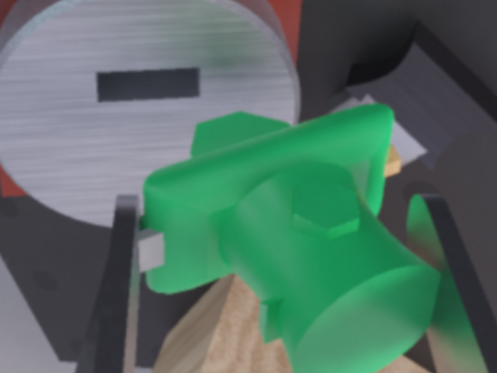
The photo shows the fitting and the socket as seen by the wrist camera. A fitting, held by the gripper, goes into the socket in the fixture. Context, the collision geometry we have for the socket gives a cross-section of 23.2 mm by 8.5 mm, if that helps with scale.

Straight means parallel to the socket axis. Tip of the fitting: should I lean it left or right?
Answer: Right.
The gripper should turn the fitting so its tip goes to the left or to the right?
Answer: So the tip goes to the right.
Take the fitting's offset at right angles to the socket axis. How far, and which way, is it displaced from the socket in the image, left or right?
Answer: 14 mm right
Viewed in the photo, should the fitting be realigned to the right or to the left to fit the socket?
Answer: Left
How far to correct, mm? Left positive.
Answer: 14 mm
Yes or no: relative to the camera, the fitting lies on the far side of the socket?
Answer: Yes
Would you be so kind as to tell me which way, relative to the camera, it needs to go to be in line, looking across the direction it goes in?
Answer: Toward the camera
